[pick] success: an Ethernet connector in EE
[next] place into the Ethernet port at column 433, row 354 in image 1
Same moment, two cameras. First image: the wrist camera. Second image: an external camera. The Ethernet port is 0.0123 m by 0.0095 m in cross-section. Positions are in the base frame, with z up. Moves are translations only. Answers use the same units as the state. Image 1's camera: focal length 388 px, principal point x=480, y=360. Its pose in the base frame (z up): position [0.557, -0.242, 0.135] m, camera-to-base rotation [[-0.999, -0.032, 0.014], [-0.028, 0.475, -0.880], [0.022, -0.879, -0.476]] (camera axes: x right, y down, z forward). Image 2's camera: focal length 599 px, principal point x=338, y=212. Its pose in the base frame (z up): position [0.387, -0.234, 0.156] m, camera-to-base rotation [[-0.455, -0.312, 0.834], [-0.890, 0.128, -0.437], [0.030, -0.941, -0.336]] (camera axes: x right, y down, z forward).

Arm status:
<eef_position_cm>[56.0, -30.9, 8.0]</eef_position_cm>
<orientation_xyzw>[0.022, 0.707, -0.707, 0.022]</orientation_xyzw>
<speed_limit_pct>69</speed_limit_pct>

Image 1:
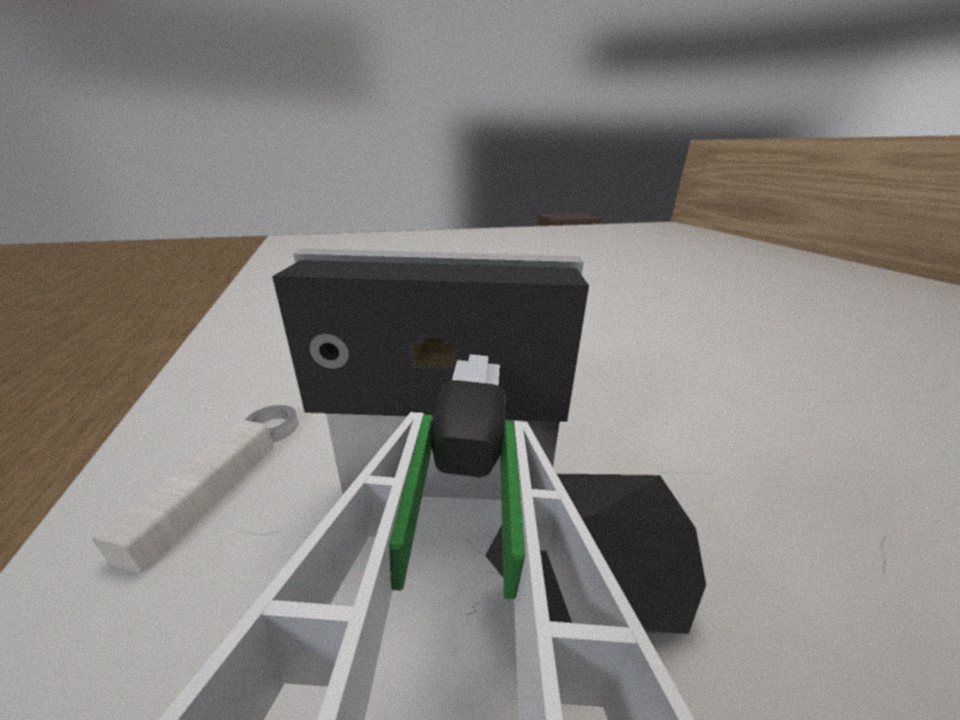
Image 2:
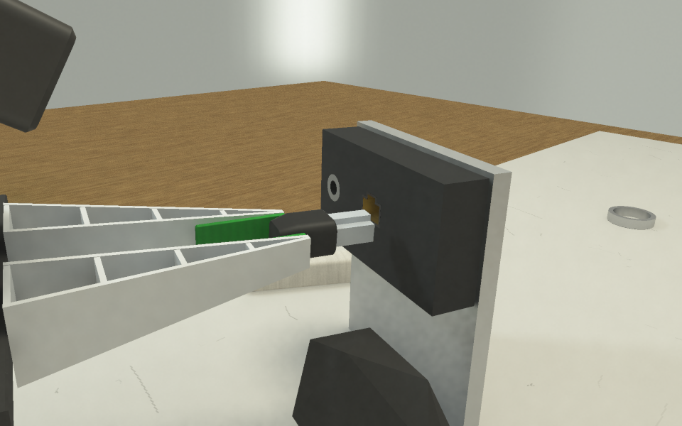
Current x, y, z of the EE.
[56.0, -30.9, 8.0]
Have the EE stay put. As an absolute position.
[56.0, -30.9, 8.0]
